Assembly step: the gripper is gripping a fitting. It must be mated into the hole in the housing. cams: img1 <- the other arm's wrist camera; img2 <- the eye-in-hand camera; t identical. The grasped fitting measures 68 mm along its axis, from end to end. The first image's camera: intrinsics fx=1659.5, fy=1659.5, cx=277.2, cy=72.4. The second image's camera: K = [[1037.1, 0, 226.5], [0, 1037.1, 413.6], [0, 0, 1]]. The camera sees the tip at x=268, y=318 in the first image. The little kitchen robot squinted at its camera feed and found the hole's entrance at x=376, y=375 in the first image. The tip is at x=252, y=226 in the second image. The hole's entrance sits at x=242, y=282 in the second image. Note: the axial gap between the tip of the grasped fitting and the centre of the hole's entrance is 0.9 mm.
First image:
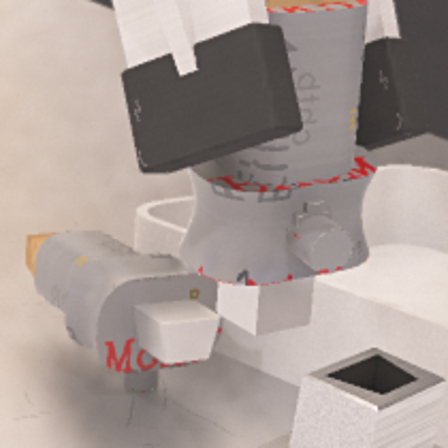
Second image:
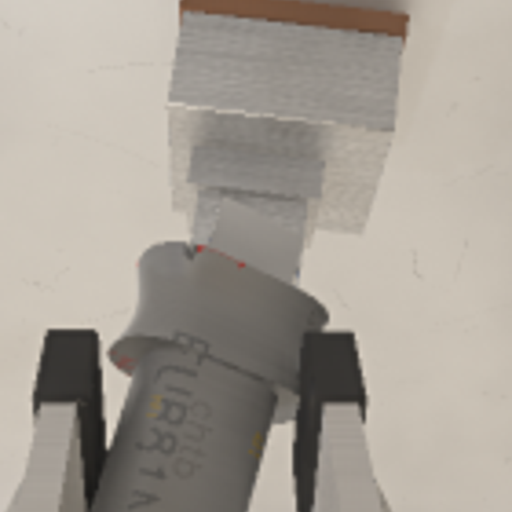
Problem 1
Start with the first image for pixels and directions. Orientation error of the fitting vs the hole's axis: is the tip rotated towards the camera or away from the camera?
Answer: away
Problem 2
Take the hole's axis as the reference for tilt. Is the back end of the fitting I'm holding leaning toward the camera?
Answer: Yes.
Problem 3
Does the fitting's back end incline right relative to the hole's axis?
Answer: no
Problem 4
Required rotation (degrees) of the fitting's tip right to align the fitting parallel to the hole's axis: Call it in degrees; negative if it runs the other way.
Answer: -5
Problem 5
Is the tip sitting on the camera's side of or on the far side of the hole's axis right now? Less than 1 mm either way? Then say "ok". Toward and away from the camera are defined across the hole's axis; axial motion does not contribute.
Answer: far side
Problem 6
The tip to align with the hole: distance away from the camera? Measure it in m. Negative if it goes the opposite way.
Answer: -0.0117
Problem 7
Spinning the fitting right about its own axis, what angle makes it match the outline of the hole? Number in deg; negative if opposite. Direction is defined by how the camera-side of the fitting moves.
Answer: 23
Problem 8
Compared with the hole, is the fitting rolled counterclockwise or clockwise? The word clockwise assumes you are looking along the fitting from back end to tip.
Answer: clockwise
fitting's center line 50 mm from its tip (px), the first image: x=294, y=13
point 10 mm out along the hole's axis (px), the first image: x=388, y=313
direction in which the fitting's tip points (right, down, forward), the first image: [-0.08, 0.94, 0.33]
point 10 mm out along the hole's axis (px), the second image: x=235, y=335
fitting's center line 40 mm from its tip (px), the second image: x=181, y=467
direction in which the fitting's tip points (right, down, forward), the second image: [0.26, -0.91, 0.33]
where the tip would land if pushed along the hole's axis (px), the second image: x=253, y=221
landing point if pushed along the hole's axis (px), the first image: x=267, y=324
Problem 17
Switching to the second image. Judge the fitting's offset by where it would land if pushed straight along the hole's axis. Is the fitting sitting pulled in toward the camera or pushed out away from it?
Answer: Pulled in toward the camera, 21.2 mm.
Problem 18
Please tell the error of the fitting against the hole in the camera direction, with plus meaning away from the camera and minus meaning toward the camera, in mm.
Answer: -21.2 mm
